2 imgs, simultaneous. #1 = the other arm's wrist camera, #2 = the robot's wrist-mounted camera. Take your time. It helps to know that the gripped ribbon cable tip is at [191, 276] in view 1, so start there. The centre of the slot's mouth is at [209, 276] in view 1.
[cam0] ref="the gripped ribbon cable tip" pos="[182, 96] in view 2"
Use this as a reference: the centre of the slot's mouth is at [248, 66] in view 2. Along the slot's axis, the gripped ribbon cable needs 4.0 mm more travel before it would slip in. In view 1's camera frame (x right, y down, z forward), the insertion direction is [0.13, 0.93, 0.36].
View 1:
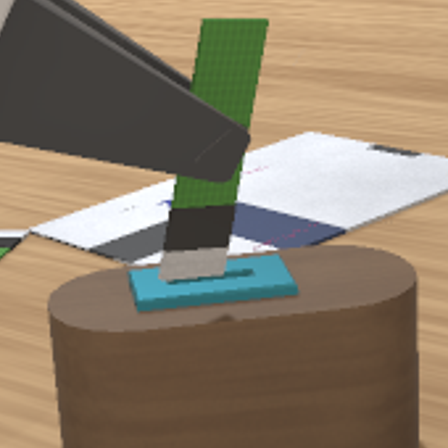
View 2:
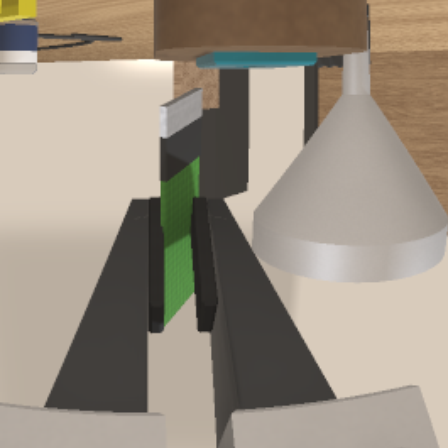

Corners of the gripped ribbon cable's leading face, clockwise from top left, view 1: [158, 278], [219, 272], [224, 274], [162, 281]
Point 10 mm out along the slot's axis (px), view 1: [205, 209]
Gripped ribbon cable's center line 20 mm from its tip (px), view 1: [216, 132]
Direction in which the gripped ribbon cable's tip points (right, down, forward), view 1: [-0.10, 0.93, 0.35]
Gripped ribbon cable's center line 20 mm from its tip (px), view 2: [180, 230]
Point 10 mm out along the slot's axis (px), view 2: [247, 138]
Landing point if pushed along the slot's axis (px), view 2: [182, 66]
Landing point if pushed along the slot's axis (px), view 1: [193, 304]

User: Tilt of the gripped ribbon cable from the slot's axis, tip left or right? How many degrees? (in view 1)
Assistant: 13° left

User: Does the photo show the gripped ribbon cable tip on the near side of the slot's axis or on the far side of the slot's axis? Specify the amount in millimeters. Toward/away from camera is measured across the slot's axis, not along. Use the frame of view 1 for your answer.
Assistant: 9.9 mm to the near side

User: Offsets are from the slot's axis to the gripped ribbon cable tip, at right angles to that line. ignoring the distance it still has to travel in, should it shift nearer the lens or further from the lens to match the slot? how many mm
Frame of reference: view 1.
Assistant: further from the lens, 9.9 mm

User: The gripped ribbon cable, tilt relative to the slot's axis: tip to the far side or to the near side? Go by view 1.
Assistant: Near side

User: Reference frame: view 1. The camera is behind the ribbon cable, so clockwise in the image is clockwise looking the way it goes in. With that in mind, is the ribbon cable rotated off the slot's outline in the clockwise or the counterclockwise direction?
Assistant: It's rotated off in the counterclockwise direction.

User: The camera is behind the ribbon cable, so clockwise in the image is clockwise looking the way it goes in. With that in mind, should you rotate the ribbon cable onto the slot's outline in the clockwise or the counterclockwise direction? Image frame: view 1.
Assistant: Rotate it in the clockwise direction.

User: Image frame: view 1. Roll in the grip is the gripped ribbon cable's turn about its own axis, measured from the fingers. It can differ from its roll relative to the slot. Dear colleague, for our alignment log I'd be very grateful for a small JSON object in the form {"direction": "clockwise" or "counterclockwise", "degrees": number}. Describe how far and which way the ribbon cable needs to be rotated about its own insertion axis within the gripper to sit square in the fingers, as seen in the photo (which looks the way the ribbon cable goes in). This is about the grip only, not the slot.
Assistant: {"direction": "clockwise", "degrees": 30}

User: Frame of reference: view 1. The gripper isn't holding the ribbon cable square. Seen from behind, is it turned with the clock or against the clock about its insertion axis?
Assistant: It's turned against the clock.

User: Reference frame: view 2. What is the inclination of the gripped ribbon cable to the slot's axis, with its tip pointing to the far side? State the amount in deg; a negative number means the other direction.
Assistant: -13

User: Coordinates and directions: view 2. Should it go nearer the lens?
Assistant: No

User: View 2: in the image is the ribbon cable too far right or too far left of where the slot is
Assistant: too far left
